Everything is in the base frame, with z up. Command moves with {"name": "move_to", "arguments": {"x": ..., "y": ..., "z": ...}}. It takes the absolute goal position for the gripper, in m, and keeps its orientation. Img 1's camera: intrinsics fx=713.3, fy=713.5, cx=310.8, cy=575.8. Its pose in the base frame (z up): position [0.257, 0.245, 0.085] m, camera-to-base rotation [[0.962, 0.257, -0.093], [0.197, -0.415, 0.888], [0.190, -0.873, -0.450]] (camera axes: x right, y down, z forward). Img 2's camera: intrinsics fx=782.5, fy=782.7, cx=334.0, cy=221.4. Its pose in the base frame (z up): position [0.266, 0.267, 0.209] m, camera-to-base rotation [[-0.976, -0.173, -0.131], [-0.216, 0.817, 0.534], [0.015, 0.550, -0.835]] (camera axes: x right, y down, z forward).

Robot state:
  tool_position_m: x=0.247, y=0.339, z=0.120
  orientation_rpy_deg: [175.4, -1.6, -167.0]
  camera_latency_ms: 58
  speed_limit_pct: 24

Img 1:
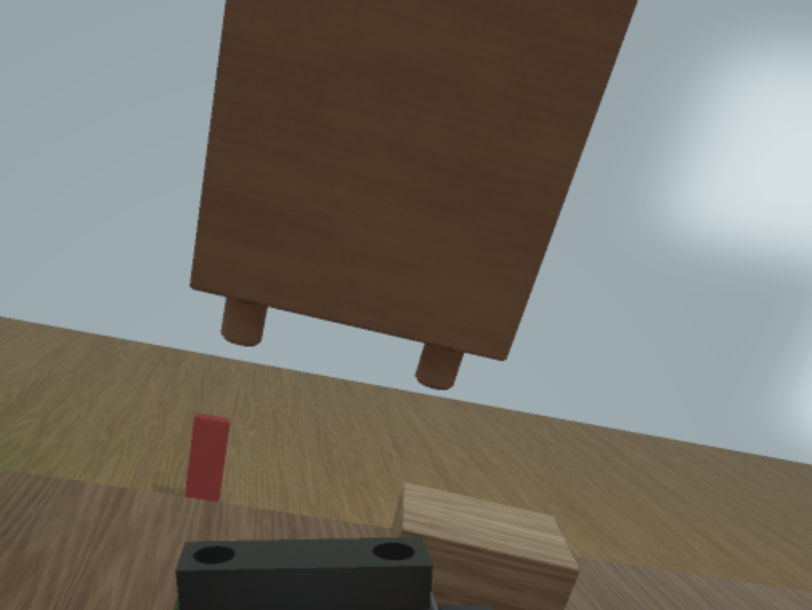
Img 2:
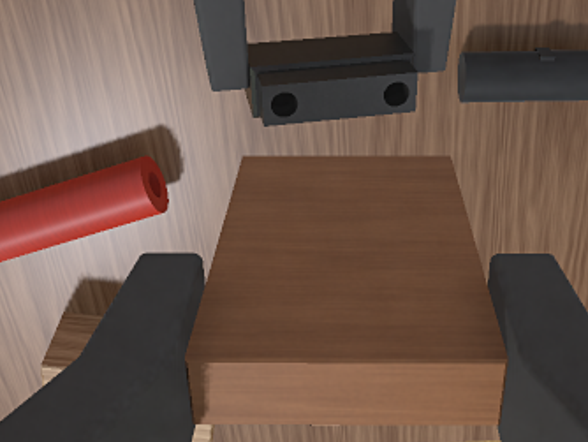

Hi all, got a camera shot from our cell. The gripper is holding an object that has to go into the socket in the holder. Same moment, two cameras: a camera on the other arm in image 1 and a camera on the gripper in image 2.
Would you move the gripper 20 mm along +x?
{"name": "move_to", "arguments": {"x": 0.267, "y": 0.339, "z": 0.120}}
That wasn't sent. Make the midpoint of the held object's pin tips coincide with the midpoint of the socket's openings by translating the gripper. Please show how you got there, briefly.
Now at x=0.247, y=0.339, z=0.120
Move by x=0.001, y=-0.003, z=-0.028
x: 0.247 + 0.001 = 0.248
y: 0.339 - 0.003 = 0.336
z: 0.120 - 0.028 = 0.092
So: {"name": "move_to", "arguments": {"x": 0.248, "y": 0.336, "z": 0.092}}
